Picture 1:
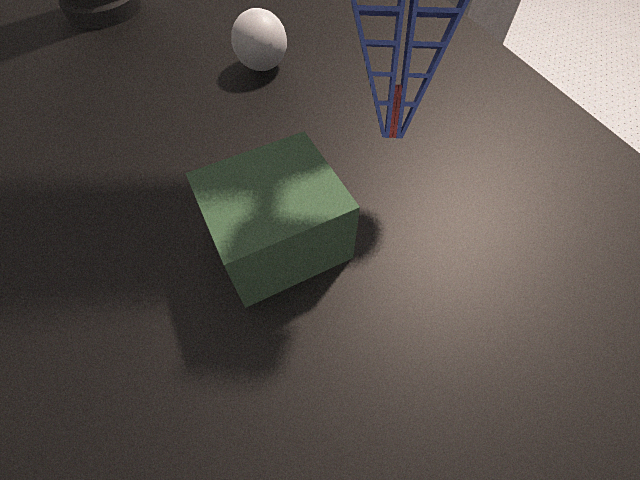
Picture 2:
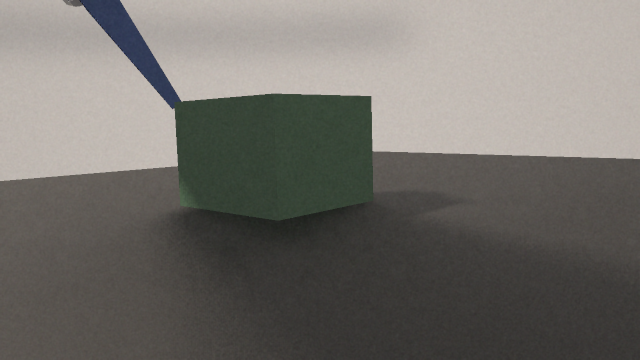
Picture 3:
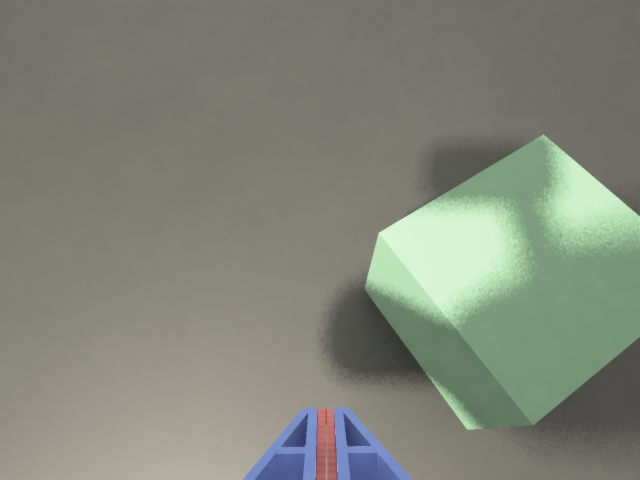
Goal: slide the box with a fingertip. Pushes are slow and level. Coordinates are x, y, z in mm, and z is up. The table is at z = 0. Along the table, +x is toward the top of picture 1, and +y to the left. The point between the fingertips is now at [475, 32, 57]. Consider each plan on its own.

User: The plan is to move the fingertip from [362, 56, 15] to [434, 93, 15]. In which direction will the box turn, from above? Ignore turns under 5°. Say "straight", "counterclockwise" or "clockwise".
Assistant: counterclockwise

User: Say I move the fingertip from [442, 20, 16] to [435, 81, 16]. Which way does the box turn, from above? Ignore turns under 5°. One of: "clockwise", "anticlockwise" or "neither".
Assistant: neither

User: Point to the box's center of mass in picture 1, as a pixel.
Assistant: [275, 218]

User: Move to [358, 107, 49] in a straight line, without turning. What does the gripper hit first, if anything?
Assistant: The box

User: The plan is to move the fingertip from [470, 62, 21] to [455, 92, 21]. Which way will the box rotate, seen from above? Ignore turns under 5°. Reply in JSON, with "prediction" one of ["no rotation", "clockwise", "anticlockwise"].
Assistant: {"prediction": "anticlockwise"}

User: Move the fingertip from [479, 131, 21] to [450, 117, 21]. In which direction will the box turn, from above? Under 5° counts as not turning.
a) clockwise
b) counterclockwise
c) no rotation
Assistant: c
